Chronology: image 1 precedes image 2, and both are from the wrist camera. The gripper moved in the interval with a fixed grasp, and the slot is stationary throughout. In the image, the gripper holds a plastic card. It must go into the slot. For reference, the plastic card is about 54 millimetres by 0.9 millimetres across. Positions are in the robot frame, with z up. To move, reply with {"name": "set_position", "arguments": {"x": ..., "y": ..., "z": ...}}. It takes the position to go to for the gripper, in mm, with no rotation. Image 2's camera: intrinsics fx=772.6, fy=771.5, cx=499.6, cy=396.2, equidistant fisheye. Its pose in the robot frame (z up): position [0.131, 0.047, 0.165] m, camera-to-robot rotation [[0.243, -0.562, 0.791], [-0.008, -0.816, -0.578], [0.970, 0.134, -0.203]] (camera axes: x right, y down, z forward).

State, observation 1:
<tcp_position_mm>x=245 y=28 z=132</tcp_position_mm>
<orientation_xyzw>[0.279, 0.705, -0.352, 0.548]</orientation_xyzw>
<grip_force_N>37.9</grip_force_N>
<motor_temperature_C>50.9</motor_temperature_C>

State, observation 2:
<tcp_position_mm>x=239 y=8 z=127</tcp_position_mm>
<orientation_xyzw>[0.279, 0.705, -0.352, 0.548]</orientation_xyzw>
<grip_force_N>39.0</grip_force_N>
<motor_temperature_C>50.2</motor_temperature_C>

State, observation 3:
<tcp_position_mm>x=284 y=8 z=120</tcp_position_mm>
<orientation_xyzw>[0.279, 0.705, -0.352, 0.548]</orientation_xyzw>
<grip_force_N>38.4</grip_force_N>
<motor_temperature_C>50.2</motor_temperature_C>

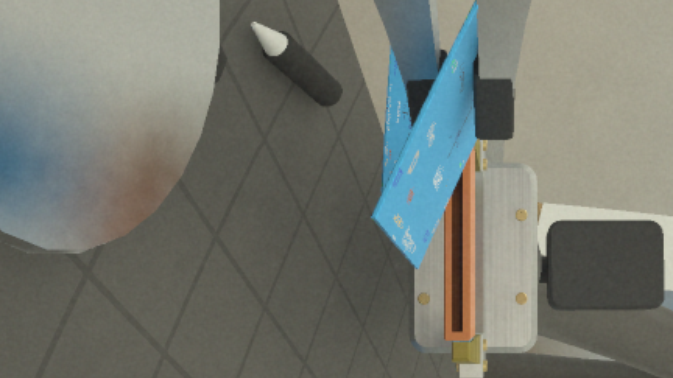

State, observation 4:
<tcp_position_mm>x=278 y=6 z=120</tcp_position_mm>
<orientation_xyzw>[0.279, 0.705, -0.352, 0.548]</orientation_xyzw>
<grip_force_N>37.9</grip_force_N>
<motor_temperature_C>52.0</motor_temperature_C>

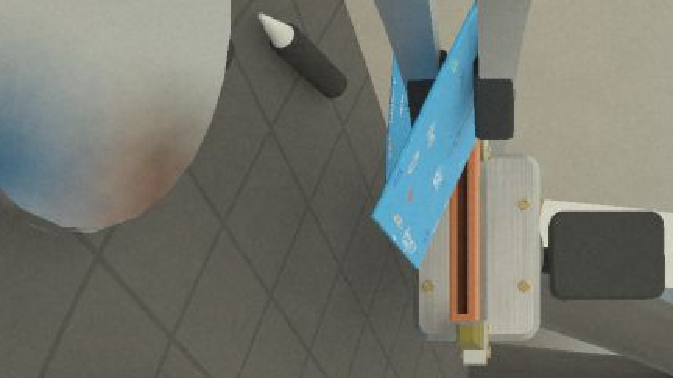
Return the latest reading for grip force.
37.9 N
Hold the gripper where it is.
{"name": "set_position", "arguments": {"x": 278, "y": 6, "z": 120}}
